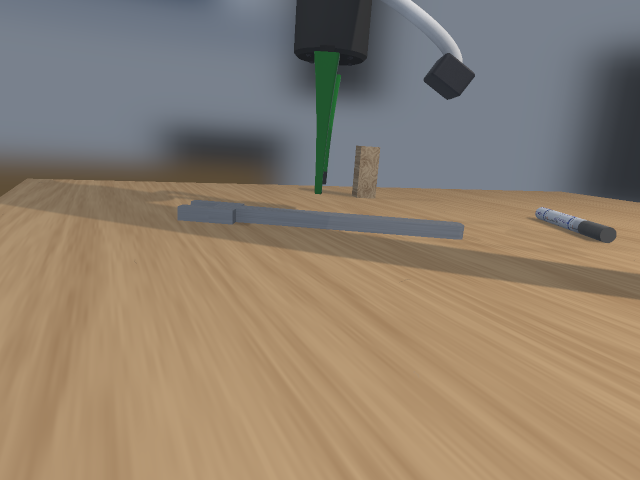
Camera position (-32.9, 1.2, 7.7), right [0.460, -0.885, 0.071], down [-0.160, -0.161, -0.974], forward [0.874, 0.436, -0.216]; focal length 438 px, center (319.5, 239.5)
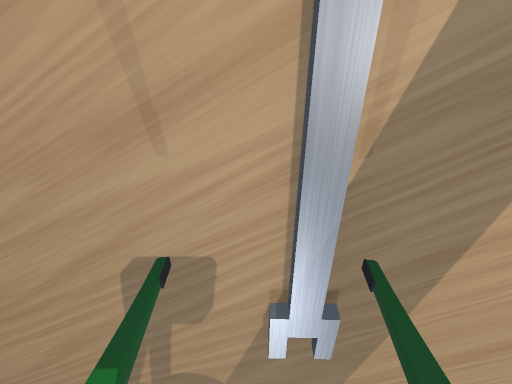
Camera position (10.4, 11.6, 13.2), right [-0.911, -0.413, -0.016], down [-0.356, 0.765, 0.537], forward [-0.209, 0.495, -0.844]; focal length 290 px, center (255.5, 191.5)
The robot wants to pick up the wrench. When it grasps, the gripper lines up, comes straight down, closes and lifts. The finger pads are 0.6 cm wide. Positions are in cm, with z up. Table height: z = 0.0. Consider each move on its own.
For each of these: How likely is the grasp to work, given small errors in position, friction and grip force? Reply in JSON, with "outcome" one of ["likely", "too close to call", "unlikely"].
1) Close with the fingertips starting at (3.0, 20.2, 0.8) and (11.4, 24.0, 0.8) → {"outcome": "unlikely"}
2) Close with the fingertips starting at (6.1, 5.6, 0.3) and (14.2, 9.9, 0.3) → {"outcome": "unlikely"}
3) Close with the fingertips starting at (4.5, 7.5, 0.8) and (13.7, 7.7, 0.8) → {"outcome": "unlikely"}
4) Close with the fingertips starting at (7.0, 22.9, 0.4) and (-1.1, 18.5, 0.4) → {"outcome": "likely"}
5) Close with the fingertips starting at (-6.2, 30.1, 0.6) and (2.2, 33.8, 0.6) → {"outcome": "unlikely"}
